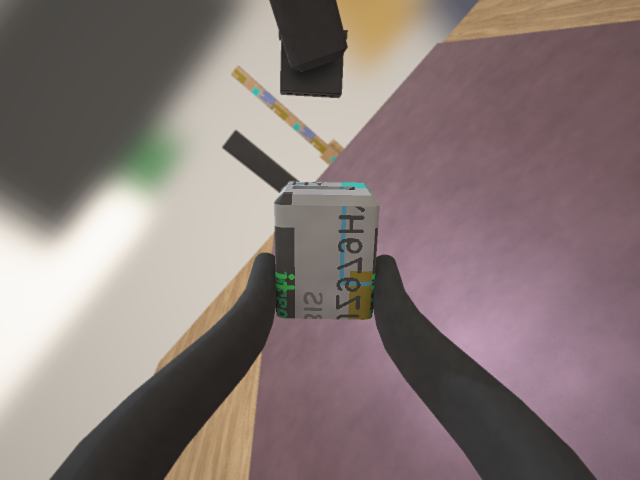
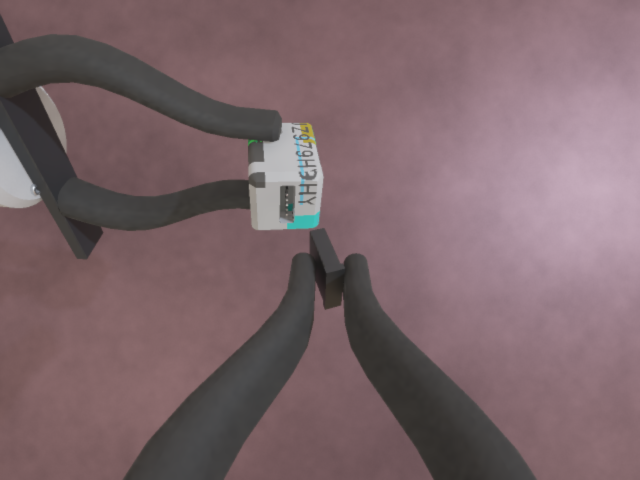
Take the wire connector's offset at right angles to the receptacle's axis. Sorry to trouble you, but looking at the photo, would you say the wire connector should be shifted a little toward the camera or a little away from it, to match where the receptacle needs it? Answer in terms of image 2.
away

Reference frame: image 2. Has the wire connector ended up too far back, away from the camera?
No

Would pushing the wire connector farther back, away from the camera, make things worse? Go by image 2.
No

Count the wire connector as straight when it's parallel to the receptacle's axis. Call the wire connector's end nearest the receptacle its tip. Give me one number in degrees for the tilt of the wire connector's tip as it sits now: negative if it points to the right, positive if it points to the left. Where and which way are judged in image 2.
+9.9°

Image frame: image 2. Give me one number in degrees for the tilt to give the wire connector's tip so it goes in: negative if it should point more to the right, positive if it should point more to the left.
-9.9°

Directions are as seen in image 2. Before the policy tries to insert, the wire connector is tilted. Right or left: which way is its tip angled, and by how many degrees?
Left, 9.9 degrees

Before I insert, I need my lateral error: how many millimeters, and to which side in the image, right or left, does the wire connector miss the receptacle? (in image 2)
8.0 mm, right

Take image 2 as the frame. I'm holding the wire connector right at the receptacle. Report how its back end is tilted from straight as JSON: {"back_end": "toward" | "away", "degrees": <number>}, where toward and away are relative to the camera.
{"back_end": "away", "degrees": 2.8}

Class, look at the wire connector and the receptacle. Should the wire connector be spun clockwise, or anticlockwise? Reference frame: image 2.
clockwise

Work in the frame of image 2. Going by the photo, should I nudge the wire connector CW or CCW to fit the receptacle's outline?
Nudge it 4.3° CW.
